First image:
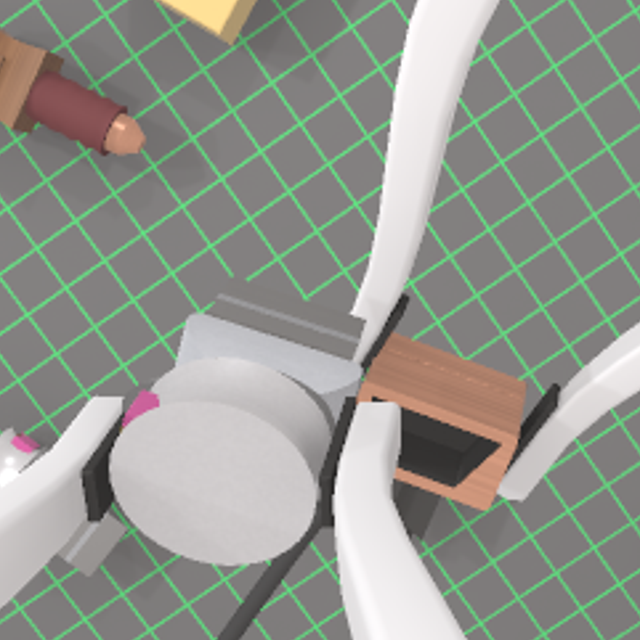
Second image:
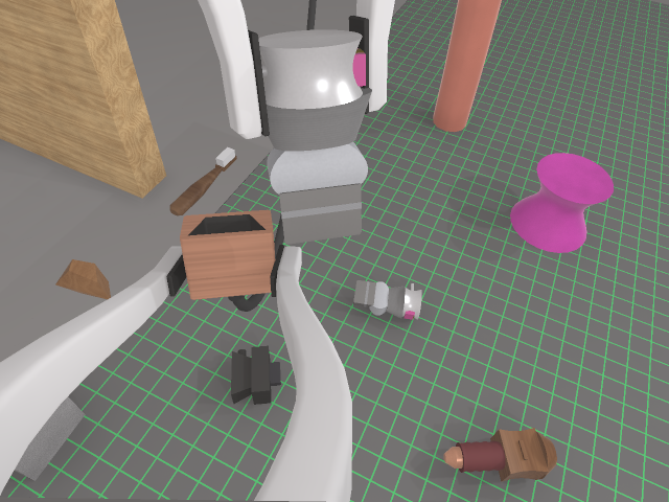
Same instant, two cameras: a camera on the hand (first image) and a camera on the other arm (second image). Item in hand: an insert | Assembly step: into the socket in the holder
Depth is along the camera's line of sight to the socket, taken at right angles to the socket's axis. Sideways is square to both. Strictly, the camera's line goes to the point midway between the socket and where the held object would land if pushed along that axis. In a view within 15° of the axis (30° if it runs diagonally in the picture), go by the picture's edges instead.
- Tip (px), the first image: (292,325)
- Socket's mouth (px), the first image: (426,447)
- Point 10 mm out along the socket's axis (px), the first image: (418,474)
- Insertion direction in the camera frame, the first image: [0.11, -0.43, 0.90]
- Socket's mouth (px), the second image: (227,223)
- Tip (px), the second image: (320,230)
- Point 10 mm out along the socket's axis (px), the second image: (224,196)
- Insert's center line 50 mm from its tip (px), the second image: (309,62)
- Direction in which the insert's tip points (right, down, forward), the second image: [0.03, 0.84, 0.55]
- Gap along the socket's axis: 3.1 mm
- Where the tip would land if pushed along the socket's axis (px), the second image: (320,239)
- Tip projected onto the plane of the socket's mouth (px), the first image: (296,318)
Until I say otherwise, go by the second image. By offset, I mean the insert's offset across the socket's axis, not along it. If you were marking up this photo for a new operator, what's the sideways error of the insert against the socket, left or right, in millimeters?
Right, 29.3 mm
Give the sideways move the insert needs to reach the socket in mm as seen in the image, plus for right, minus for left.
-29.3 mm
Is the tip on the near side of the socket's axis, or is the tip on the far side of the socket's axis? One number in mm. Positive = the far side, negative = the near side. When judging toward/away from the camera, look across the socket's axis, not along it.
-13.9
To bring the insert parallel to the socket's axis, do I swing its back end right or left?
Right
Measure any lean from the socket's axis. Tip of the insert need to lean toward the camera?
Yes
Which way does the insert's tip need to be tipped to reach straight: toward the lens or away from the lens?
Toward the lens, by 2°.
